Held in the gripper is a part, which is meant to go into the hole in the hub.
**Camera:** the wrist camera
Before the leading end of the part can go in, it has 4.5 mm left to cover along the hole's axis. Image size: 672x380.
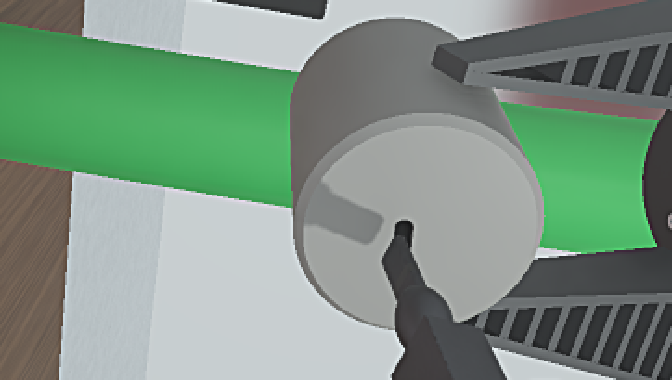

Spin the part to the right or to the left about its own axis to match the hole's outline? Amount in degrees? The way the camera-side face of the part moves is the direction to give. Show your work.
Across its leading end, its midline runs from (386, 248) to (400, 252)
Matched to the hole, that would run from (386, 251) to (400, 250)
So it's rolled about 20° to the right
Final answer: left, 20 deg
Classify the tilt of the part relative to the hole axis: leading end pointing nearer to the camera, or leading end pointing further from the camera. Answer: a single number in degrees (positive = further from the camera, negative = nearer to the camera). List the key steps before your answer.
If it were straight, the part would be seen about 34° from end-on
It's seen about 38° from end-on
Its tail end leans 38 - 34 = 4° further from the camera, so its leading end points nearer to the camera
Final answer: -4
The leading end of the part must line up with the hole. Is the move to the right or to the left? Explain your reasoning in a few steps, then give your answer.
Leading end at (393, 250), hole at (402, 237)
Gap along the axis ≈ 4.5 mm
Pushed straight in, it lands at (390, 236)
Its miss has a component of 11.8 px to the left
Scale that way ≈ 5.56 px/mm
Offset = 11.8 / 5.56 = 2.1 mm
Final answer: right
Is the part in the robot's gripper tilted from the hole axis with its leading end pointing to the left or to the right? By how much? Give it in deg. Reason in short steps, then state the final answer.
Leading end at (393, 250)
30 mm back along its center line: (442, 367)
If it were straight, that would be at (416, 363)
The difference has a component of 25.1 px to the right
At about 6.73 px/mm, that's 25.1 / 6.73 = 3.7 mm
Its tail end leans asin(3.7 / 30) = 7° that way, so its leading end points to the left
Final answer: left, 7 deg
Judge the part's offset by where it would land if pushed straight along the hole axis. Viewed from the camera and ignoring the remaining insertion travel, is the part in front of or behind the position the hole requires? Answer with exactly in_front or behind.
in_front
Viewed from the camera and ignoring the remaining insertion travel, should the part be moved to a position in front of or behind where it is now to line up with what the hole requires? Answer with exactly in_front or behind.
behind
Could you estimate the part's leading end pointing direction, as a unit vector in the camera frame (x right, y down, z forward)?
[-0.21, -0.40, 0.89]
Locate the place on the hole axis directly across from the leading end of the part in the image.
(406, 251)
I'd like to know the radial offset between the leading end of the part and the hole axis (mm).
2.3 mm
